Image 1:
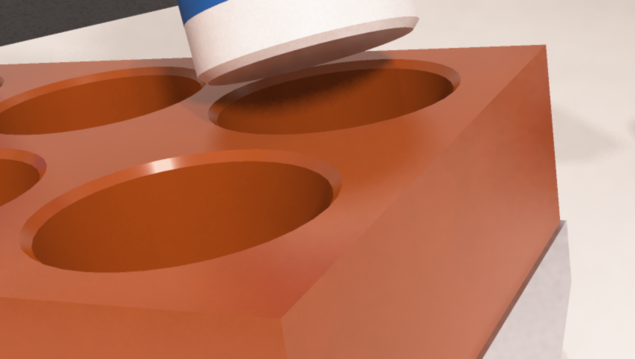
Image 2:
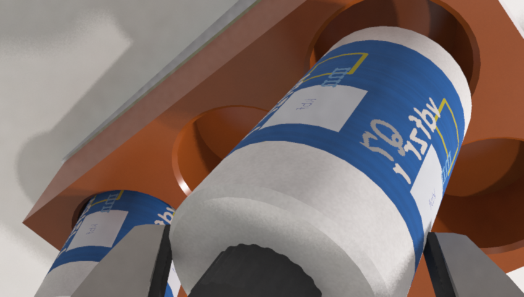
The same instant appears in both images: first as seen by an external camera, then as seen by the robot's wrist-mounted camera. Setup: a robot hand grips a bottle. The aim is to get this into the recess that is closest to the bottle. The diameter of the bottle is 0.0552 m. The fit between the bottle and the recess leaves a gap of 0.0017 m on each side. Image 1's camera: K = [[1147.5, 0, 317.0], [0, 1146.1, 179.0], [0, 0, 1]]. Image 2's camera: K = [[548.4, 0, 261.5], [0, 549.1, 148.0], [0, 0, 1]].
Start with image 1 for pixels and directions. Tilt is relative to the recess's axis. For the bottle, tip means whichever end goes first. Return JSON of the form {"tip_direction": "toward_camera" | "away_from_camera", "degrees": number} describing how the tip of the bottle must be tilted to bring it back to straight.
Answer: {"tip_direction": "away_from_camera", "degrees": 19}

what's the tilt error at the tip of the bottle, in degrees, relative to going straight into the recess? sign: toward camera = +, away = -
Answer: +19°

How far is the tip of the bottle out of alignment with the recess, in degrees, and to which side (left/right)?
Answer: 7 degrees, right

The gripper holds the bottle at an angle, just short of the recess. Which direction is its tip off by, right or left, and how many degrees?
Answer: Right, 7 degrees

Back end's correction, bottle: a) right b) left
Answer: a

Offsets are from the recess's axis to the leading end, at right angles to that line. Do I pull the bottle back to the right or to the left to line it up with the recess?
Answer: right

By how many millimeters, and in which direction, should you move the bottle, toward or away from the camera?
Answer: 1.7 mm away from the camera

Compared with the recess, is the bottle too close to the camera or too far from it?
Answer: Too close
